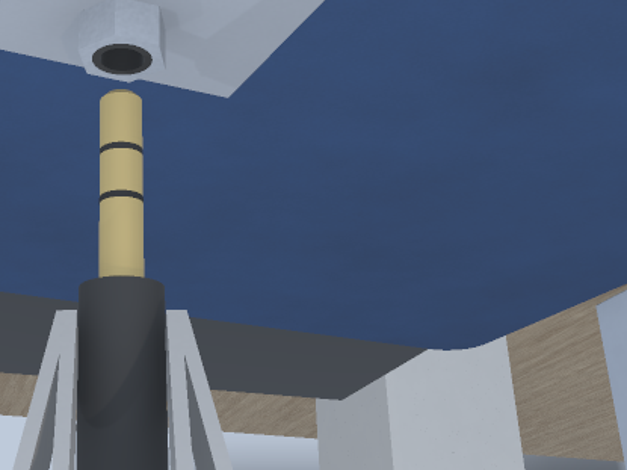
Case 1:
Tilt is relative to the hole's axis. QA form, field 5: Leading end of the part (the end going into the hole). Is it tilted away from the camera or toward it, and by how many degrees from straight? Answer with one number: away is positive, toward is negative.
-3°
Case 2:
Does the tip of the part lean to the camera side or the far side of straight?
It leans to the camera side, by 3°.
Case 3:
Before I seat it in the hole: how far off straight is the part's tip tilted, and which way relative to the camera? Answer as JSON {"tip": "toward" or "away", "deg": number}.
{"tip": "toward", "deg": 3}
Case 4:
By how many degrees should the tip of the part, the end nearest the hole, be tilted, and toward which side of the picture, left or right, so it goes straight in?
2° to the right
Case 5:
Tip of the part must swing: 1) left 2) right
2
